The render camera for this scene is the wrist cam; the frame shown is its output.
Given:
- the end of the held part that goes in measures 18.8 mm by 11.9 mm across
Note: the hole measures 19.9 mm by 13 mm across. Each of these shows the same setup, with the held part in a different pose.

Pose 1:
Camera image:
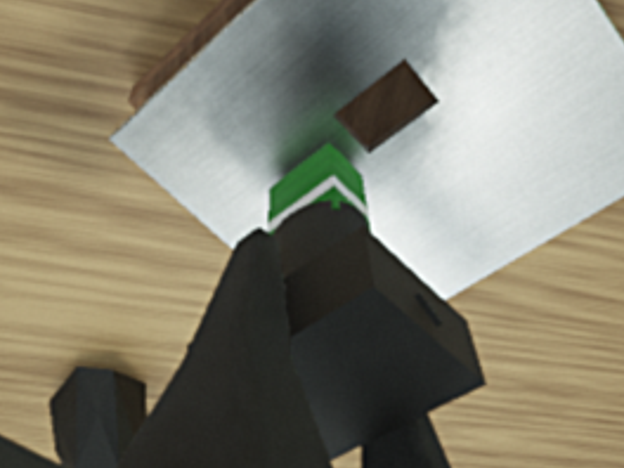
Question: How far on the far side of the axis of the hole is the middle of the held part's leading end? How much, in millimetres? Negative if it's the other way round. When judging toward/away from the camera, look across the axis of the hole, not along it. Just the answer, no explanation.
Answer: 16
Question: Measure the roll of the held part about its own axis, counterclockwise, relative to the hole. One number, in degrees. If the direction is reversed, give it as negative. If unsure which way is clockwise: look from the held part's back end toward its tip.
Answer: 0
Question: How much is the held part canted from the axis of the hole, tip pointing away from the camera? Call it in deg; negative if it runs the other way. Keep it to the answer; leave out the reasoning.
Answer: -5
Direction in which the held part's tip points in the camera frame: [0.01, -0.61, 0.80]
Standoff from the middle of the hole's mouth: 3 mm

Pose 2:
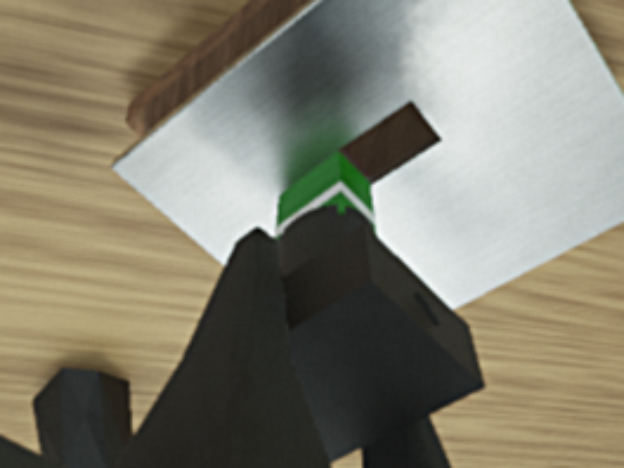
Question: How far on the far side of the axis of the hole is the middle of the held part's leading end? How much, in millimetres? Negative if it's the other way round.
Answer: 9
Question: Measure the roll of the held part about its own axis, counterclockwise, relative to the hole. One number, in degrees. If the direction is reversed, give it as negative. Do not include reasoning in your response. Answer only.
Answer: 3
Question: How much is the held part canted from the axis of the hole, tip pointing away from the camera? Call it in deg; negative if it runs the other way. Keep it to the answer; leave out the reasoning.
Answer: 2
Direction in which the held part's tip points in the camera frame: [0.05, -0.57, 0.82]
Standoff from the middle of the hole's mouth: 0 mm
